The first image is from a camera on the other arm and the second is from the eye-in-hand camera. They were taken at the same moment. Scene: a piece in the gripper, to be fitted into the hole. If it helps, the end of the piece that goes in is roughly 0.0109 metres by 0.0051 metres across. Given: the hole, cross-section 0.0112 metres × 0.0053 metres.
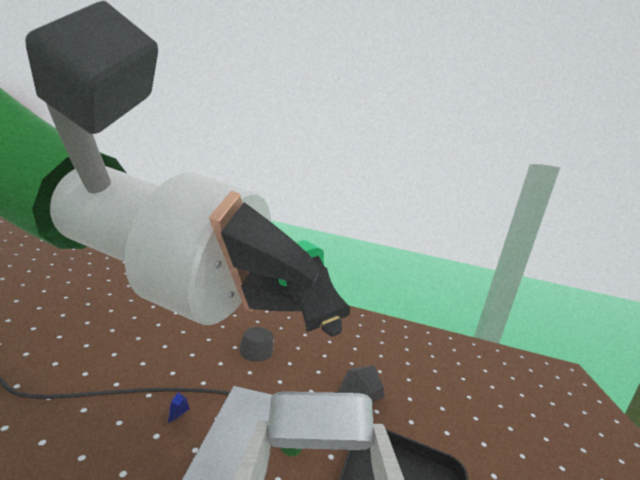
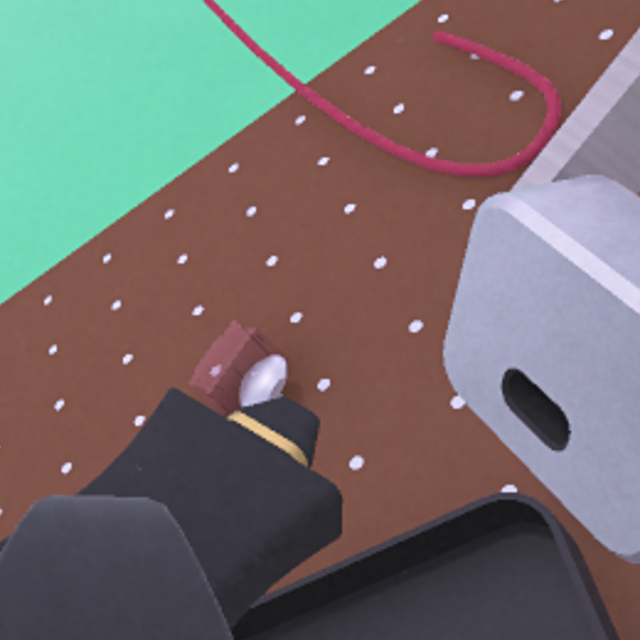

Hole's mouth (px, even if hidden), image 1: (323, 404)
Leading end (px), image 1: (336, 333)
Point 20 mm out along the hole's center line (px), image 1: (324, 358)
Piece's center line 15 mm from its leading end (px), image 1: (323, 310)
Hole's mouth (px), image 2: (534, 408)
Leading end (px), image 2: (299, 412)
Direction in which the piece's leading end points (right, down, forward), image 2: [0.69, -0.50, 0.52]
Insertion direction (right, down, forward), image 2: [0.94, -0.18, 0.31]
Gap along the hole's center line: 3.07 cm
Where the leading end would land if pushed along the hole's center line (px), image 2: (511, 356)
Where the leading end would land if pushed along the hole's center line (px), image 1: (336, 402)

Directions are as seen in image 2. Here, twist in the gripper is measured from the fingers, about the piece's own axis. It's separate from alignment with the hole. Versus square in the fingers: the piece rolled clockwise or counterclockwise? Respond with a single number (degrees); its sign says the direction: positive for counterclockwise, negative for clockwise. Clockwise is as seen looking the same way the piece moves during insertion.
1.9

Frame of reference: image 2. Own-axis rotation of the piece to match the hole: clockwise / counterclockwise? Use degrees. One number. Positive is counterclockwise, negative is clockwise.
0.0

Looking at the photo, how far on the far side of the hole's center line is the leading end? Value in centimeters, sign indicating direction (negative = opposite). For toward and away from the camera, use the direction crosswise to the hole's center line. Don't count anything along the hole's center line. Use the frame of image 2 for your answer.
0.07

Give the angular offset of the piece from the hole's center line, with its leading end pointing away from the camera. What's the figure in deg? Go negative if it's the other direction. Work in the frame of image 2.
10.0

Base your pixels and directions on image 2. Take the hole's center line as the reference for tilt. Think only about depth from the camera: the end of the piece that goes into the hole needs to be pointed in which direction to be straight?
Toward the camera

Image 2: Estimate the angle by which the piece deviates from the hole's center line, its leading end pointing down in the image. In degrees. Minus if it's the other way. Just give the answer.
-24.5

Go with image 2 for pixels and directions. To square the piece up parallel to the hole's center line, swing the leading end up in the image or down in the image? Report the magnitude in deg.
24.5 deg down

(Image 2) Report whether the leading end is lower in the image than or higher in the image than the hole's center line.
Higher

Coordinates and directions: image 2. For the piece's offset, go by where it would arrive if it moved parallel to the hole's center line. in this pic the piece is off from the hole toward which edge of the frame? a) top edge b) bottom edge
a
